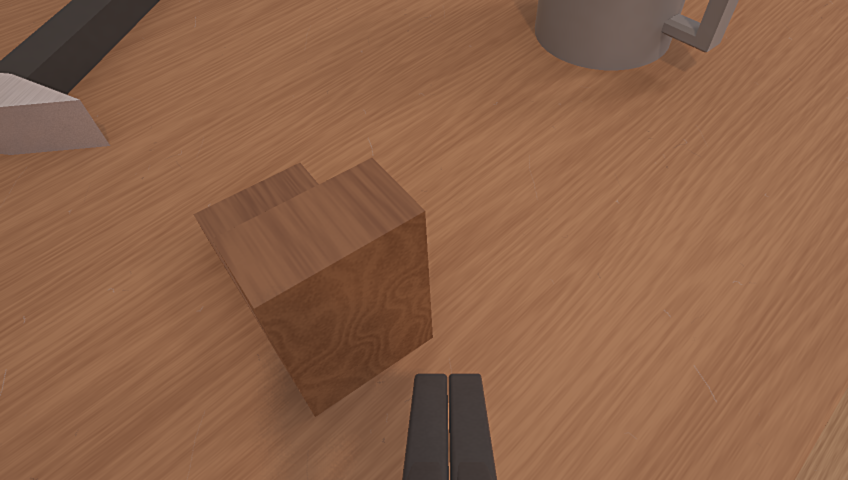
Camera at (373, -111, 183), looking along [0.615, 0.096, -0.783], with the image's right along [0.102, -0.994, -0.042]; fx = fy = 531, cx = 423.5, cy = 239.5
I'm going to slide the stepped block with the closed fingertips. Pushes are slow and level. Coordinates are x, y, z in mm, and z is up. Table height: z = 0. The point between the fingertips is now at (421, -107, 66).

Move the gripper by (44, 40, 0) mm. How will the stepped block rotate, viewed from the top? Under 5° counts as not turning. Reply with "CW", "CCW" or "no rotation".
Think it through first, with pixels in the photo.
The push goes from (448, 391) to (318, 234).
In the photo, it goes mostly up.
The center of mass is at (319, 277). Projected to the push's height, it's at (293, 202).
The push's line passes through the center of mass.
Pushing up, through the center of mass, slides it with almost no turn.
Answer: no rotation

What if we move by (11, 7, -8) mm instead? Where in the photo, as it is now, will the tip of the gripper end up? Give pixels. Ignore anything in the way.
(425, 360)

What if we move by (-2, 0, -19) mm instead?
(447, 429)

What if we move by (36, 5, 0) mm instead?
(439, 262)

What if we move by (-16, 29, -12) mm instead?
(318, 466)

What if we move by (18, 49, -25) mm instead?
(287, 354)

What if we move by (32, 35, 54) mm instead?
(277, 108)

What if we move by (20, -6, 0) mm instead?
(477, 317)
